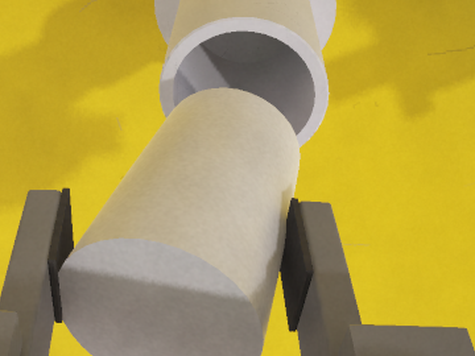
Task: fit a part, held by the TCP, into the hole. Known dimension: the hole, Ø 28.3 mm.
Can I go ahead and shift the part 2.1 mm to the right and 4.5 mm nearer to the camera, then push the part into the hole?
No. Tilt the part's tail end 11° to the right, pivoting on its tip. Then make that move, and push it straight in.
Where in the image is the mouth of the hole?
(243, 96)
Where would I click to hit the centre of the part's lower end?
(230, 150)
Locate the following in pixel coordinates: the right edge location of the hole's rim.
(314, 100)
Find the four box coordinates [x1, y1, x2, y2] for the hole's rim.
[172, 31, 315, 154]
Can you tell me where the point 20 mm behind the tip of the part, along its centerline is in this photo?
(202, 214)
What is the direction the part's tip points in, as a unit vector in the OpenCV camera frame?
[0.31, -0.68, 0.66]
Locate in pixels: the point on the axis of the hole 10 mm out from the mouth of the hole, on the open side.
(243, 121)
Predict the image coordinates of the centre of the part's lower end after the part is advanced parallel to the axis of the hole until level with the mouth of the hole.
(232, 114)
